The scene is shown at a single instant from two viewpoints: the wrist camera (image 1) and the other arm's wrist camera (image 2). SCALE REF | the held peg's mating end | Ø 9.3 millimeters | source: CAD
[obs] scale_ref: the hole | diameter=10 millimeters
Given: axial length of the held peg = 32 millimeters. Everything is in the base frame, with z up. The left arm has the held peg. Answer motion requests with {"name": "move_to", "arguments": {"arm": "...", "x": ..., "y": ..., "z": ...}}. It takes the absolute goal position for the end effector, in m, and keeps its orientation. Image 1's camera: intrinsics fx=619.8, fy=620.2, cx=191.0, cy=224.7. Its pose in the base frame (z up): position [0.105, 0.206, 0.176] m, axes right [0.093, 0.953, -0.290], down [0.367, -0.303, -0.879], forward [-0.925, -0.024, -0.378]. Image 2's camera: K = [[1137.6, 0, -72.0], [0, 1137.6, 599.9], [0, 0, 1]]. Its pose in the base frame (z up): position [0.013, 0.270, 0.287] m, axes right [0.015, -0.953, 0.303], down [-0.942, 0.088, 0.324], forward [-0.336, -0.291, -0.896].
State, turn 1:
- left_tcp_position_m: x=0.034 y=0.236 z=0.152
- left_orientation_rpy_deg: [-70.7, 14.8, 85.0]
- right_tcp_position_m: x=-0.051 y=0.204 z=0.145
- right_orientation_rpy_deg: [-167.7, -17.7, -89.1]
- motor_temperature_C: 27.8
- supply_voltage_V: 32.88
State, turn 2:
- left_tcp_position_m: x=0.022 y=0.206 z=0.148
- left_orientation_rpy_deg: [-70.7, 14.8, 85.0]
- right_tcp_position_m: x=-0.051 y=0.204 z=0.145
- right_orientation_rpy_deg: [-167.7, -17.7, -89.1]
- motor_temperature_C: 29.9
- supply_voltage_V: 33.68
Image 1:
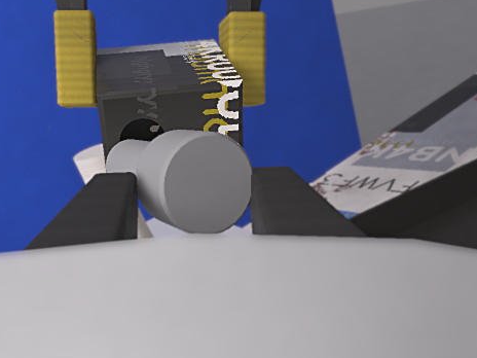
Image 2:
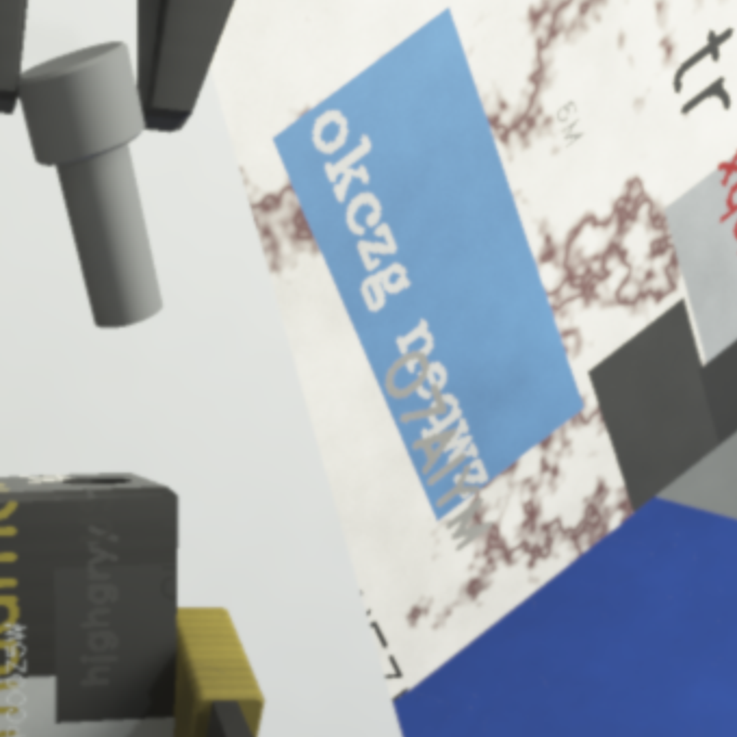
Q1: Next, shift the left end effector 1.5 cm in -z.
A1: {"name": "move_to", "arguments": {"arm": "left", "x": 0.022, "y": 0.206, "z": 0.133}}
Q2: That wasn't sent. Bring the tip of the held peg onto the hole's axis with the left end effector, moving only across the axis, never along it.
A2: {"name": "move_to", "arguments": {"arm": "left", "x": 0.021, "y": 0.208, "z": 0.143}}
